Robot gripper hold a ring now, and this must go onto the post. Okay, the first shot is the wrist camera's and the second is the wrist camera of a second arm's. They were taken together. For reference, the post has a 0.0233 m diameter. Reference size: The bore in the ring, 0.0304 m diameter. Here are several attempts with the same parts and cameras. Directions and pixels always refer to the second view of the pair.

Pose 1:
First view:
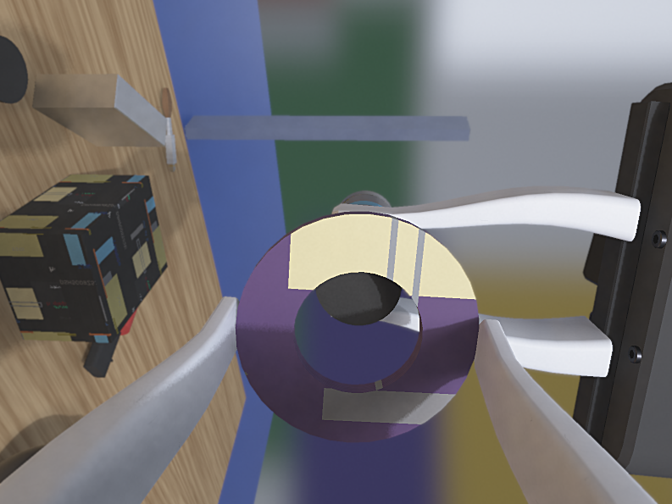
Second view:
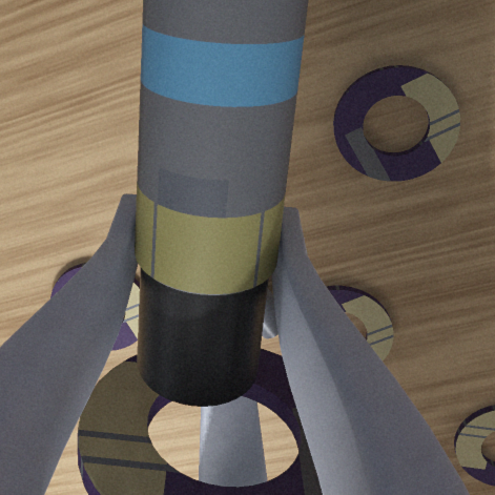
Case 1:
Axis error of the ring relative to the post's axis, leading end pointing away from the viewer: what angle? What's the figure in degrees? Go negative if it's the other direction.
5

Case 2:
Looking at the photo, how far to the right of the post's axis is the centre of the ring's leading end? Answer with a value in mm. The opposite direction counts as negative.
6.2

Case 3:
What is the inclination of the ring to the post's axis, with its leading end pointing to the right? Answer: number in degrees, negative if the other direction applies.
0

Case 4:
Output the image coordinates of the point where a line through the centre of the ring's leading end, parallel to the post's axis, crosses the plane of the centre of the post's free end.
(229, 366)

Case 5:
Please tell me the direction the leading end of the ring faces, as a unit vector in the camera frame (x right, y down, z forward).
[0.07, -0.97, -0.25]

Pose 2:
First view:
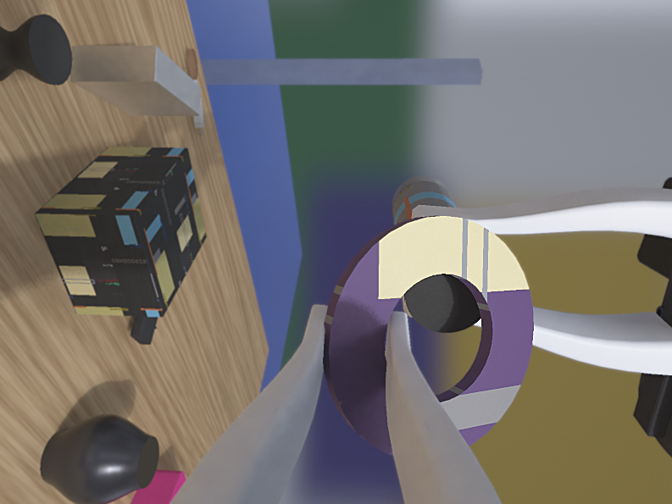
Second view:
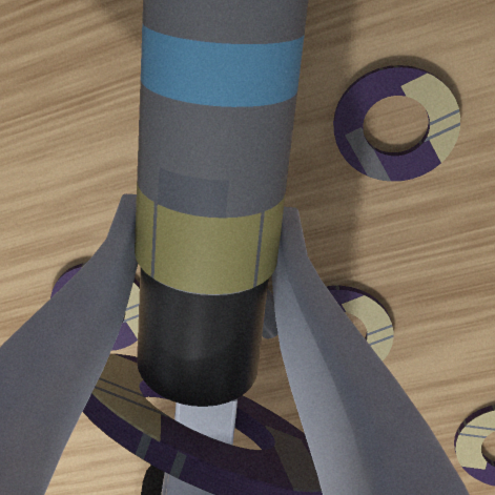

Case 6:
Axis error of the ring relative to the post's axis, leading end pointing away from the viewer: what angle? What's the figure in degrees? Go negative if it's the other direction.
29

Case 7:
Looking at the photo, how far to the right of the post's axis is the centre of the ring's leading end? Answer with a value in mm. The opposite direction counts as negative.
2.6

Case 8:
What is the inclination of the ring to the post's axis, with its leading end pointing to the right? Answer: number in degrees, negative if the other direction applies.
16

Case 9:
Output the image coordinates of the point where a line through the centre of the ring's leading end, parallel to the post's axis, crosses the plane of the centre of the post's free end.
(212, 342)

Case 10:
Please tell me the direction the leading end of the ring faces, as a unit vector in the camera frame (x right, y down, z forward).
[0.36, -0.92, 0.14]

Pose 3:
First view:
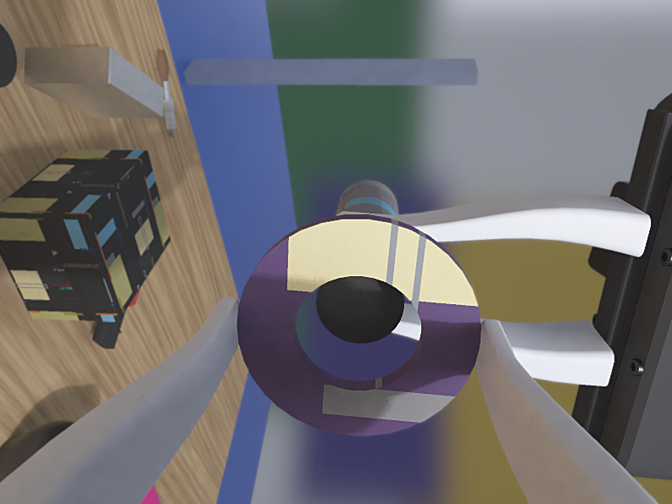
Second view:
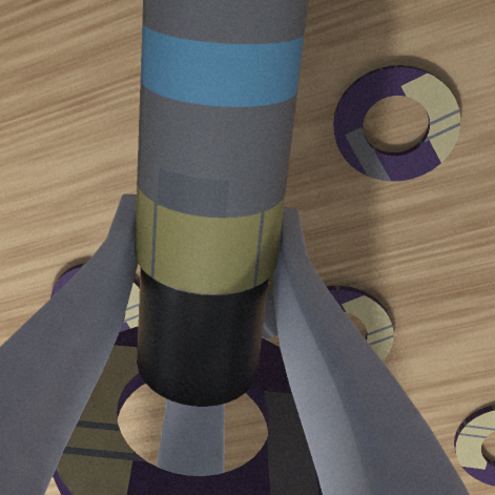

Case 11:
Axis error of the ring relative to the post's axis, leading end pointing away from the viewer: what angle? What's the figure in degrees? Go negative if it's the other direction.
0

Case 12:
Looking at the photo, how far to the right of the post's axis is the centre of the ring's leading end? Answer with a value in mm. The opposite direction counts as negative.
0.0

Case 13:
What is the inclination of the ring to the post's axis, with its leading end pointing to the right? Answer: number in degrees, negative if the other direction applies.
0

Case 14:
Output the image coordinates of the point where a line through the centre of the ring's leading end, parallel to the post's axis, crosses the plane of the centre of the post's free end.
(197, 360)

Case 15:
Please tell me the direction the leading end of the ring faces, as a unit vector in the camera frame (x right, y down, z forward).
[0.06, -0.94, -0.33]
